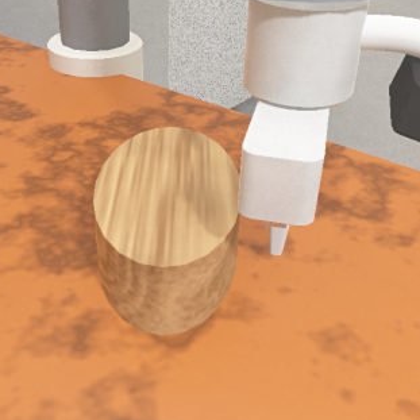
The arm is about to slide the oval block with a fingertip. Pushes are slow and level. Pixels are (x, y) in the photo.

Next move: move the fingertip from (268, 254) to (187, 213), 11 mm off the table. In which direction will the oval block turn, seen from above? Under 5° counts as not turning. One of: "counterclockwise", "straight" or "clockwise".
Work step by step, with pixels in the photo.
In the photo, it goes mostly left.
The center of mass is at (168, 215). Projected to the push's height, it's at (168, 229).
The push's line passes above the center of mass.
Pushing left, above the center of mass, turns it counterclockwise.
Answer: counterclockwise
